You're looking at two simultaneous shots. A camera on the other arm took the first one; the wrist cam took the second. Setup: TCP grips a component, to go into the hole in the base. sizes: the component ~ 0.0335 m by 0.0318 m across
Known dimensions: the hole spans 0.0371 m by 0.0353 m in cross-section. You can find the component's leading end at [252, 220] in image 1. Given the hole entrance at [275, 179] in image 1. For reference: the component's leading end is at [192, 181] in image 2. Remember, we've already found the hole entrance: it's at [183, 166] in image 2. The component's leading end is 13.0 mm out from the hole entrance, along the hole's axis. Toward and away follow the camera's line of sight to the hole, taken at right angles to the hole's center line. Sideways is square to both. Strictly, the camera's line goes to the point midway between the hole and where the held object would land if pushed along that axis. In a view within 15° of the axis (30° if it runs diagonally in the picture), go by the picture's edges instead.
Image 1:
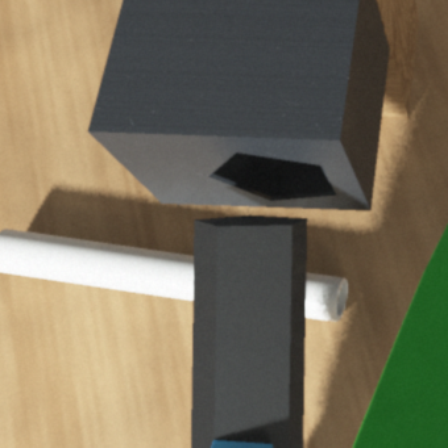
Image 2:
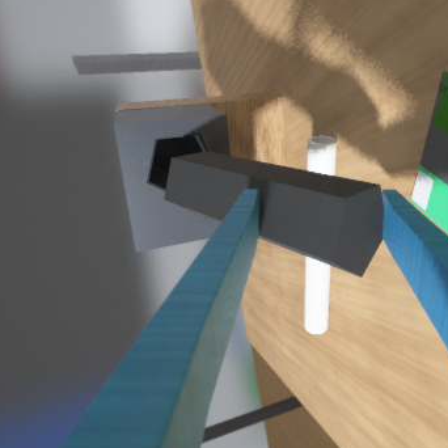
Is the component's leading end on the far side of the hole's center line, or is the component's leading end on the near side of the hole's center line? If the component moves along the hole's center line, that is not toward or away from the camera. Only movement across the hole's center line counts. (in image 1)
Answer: far side
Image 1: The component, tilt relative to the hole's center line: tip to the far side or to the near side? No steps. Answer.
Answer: near side
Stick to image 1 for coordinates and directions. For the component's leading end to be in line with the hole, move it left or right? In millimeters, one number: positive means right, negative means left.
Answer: +4.5
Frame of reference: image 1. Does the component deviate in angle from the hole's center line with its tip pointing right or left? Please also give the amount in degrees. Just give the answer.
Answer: 8.4 deg left
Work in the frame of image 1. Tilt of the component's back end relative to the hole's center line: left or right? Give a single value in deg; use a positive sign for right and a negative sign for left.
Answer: +8.4
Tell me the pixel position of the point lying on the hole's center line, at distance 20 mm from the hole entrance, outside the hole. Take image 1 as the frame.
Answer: [265, 240]
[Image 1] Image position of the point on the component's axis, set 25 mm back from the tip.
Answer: [251, 302]
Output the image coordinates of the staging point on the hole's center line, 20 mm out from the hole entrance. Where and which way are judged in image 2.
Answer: [188, 175]
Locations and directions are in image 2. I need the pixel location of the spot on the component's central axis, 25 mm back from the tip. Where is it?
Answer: [222, 190]
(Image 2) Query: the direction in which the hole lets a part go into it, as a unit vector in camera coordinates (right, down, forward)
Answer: [-0.37, -0.26, 0.89]
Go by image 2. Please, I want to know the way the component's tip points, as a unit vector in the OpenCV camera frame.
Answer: [-0.73, -0.16, 0.66]
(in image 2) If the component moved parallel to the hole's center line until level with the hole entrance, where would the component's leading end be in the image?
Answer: [188, 175]
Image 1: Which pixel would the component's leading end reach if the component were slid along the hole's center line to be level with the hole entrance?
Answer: [259, 181]
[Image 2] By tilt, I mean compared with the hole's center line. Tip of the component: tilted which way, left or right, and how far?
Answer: 24.2° to the left
